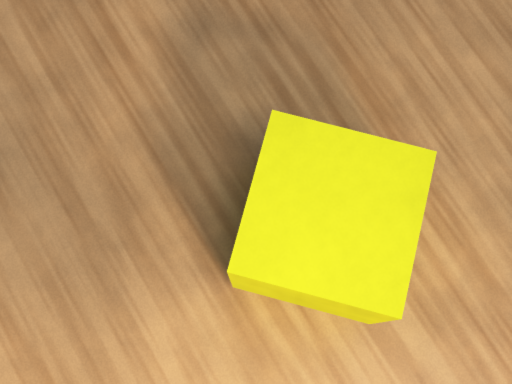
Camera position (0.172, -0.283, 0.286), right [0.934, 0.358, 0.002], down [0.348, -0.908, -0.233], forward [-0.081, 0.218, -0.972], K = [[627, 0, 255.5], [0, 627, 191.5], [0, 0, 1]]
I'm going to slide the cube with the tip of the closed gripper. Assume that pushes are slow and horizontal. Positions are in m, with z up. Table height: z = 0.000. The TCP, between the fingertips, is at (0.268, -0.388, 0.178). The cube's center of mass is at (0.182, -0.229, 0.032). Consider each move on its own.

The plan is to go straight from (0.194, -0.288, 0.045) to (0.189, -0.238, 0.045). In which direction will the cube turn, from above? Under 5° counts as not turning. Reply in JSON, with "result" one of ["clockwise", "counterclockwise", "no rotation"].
{"result": "counterclockwise"}

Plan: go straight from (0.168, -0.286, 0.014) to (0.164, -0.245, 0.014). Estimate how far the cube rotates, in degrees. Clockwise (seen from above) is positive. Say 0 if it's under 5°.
21

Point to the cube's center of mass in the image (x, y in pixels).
(324, 226)
